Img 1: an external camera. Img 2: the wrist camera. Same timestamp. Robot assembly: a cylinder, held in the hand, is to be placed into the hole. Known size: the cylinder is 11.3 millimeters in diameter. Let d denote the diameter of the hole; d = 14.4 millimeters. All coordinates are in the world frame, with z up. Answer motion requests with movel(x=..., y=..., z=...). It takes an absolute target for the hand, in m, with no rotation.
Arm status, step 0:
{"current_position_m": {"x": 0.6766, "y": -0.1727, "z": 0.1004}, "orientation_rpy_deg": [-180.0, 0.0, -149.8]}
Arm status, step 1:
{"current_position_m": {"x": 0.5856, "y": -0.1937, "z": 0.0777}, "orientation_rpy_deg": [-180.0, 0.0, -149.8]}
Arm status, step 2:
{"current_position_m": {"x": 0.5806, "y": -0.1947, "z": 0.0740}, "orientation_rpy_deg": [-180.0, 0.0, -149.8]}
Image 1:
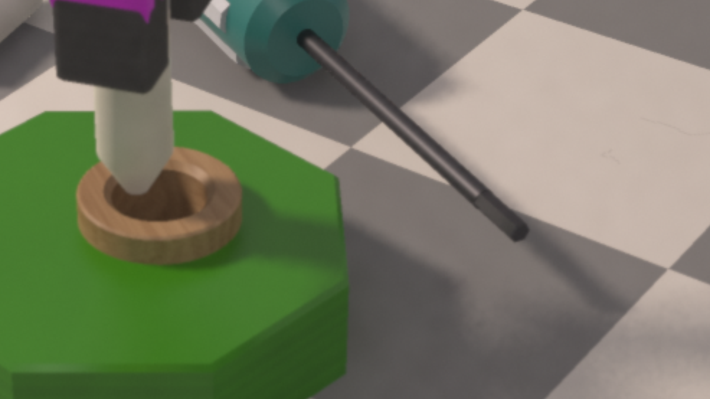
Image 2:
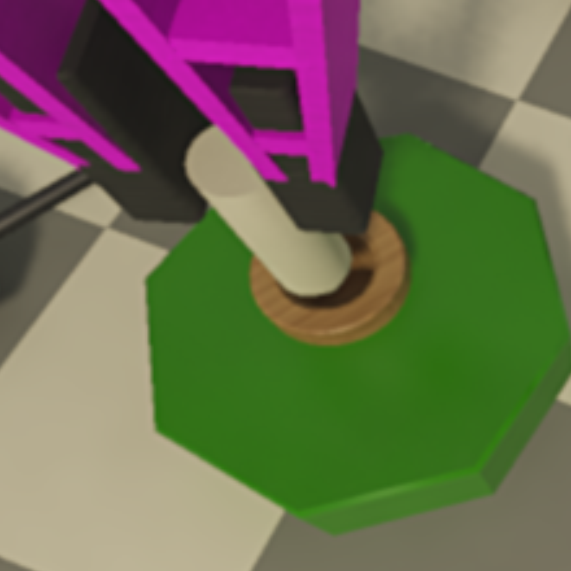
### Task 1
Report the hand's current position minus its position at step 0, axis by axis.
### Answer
{"x": -0.0960, "y": -0.0220, "z": -0.0264}
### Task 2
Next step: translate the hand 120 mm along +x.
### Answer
movel(x=0.7006, y=-0.1947, z=0.0740)
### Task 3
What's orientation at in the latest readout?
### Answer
[-180.0, 0.0, -149.8]
